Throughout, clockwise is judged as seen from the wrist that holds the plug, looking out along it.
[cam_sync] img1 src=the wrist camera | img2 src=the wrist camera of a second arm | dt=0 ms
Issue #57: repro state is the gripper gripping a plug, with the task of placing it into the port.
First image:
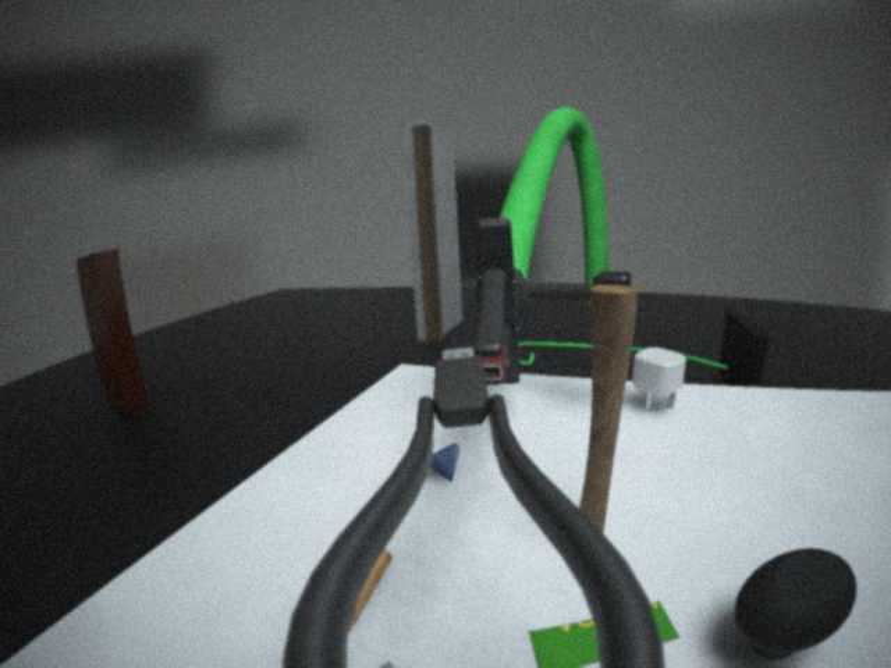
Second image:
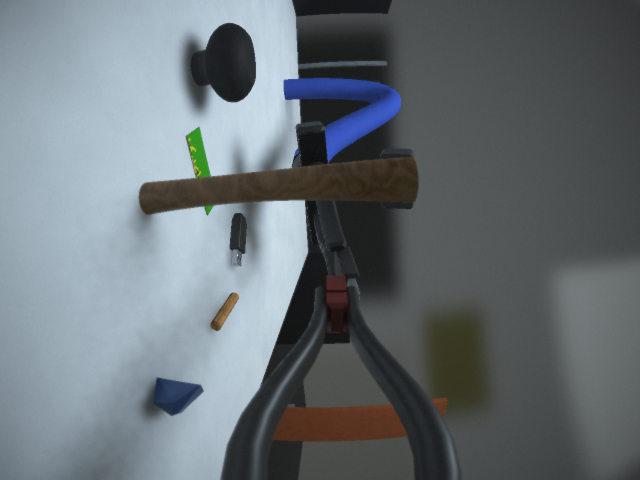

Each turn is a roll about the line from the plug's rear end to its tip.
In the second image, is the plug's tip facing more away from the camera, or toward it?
toward
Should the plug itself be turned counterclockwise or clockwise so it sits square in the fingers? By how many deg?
clockwise, 5.2 degrees
